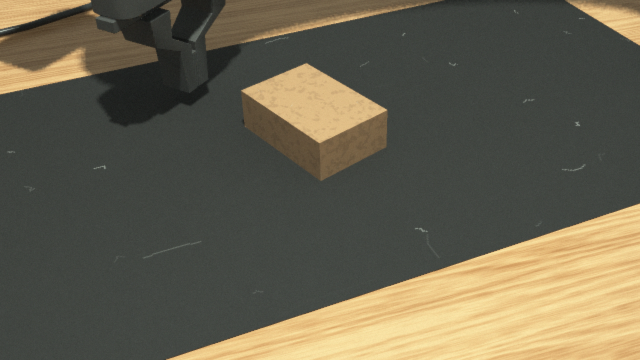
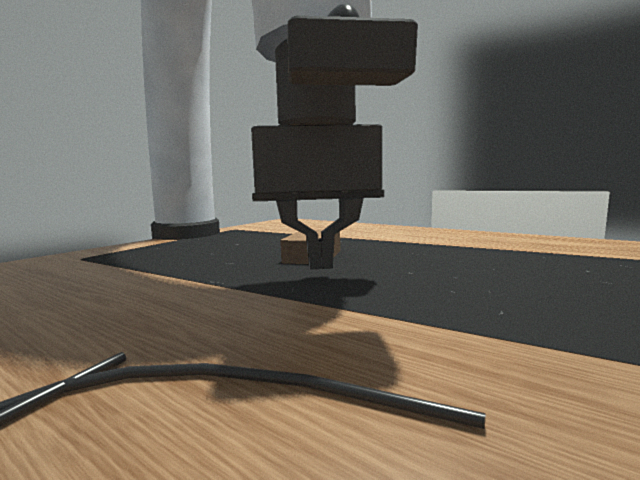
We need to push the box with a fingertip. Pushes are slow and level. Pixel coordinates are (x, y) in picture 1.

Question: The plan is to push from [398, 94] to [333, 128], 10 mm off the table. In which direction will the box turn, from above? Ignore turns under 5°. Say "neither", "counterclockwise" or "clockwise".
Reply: clockwise
